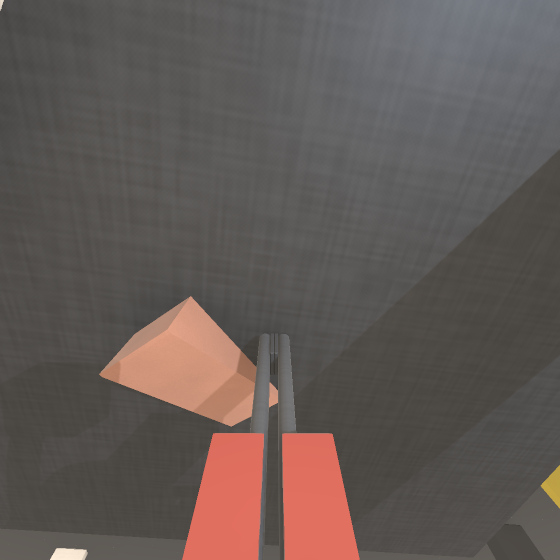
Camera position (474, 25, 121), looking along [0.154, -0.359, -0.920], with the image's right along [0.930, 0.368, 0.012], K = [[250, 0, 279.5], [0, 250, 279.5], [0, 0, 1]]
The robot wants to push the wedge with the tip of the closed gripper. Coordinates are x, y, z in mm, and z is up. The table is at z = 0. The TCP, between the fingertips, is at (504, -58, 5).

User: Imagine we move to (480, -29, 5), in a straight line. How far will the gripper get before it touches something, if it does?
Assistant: All the way

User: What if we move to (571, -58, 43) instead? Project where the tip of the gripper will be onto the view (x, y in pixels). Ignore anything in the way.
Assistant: (405, 435)

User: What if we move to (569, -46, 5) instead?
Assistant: (384, 359)

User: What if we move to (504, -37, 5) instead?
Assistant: (288, 314)

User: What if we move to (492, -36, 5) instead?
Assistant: (266, 305)

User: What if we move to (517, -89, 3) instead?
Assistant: (275, 385)
